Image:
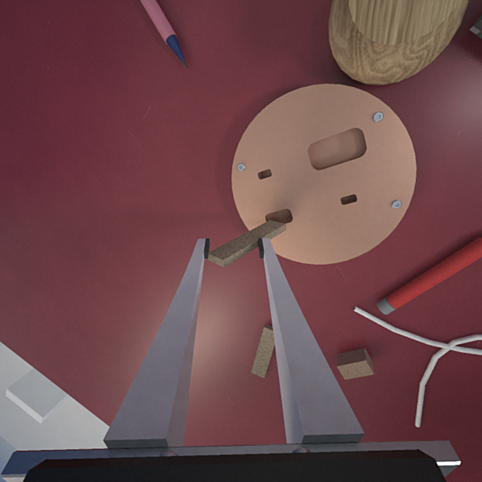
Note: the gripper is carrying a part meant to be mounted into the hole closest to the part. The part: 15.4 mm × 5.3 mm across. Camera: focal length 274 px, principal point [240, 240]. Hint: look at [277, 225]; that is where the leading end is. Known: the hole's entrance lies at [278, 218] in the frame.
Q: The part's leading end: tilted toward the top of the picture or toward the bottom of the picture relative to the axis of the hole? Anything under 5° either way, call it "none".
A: up
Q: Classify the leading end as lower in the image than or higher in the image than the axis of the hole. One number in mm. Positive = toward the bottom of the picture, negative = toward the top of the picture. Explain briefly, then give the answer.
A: Leading end at [277, 225], hole at [278, 218]
Gap along the axis ≈ 4.4 mm
Pushed straight in, it lands at [279, 223]
Its miss has a component of 5.2 px toward the bottom of the picture
Scale that way ≈ 1.21 px/mm
Offset = 5.2 / 1.21 = 4.3 mm
Answer: 4.3
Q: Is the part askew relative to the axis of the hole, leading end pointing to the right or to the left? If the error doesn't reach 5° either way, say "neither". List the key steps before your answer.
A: Leading end at [277, 225]
50 mm back along its center line: [232, 250]
If it were straight, that would be at [260, 249]
The difference has a component of 30.5 px to the left
At about 1.49 px/mm, that's 30.5 / 1.49 = 20.5 mm
Its tail end leans asin(20.5 / 50) = 24° that way, so its leading end points to the right
Answer: right
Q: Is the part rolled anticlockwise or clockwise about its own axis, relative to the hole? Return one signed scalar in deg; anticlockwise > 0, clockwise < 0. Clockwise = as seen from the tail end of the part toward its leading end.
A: -20
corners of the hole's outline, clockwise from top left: [263, 214], [289, 207], [294, 221], [268, 228]
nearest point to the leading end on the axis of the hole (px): [277, 219]
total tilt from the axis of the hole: 25°
